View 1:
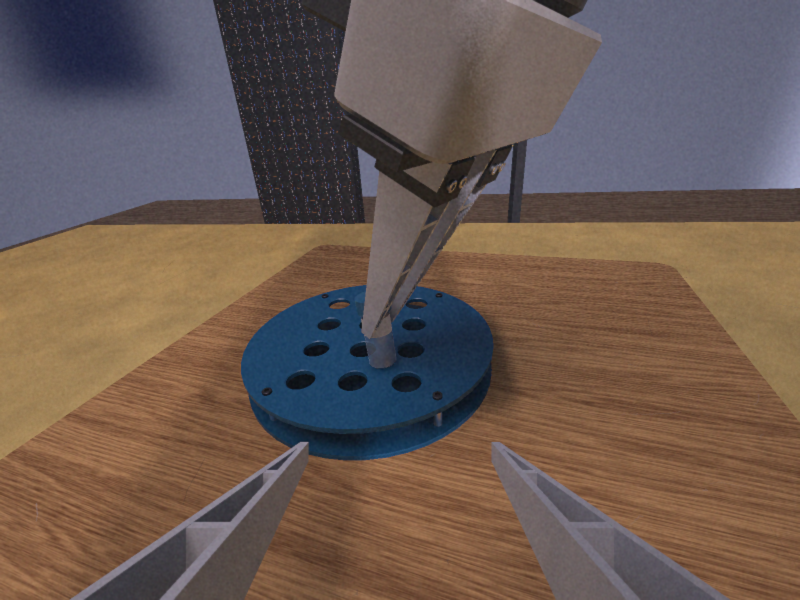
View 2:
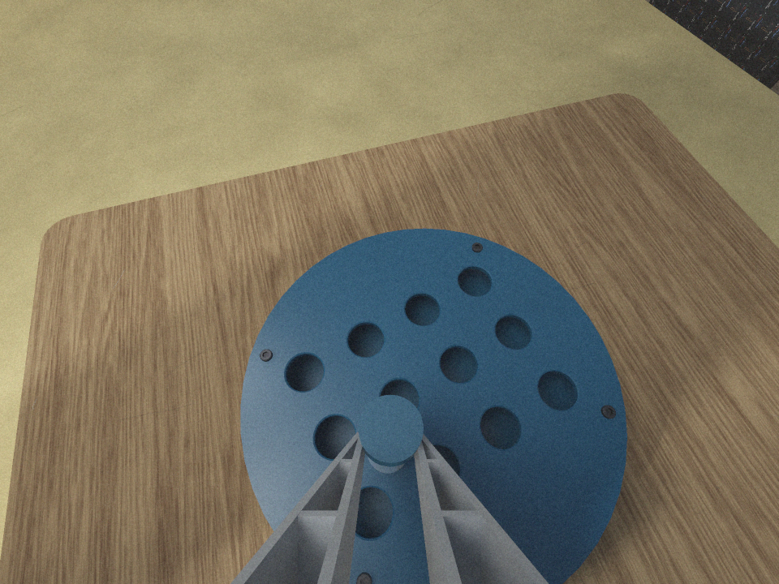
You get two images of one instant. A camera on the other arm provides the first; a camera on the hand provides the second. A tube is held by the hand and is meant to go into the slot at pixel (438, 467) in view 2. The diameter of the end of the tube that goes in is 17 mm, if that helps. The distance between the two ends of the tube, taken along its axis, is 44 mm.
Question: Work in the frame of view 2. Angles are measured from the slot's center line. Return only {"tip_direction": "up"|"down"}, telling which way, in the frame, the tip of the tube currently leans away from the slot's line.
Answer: {"tip_direction": "down"}
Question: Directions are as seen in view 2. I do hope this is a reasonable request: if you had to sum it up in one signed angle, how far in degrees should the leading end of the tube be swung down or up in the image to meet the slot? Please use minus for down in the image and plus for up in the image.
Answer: +6°
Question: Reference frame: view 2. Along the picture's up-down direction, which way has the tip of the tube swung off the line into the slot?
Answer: Downward
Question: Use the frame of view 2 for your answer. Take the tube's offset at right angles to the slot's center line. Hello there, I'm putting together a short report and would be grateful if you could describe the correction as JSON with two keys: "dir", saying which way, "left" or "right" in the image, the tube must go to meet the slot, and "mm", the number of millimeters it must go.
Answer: {"dir": "right", "mm": 21.0}
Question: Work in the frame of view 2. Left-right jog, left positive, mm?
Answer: -21.0 mm
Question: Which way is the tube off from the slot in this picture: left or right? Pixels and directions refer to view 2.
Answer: left
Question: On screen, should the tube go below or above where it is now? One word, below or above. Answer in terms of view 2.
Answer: below
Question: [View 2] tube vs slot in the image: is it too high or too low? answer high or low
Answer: high
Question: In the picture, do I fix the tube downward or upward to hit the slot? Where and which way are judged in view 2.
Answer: Fix it downward in the picture.
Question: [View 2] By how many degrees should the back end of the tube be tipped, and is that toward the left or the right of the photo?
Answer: 2°, toward the left.
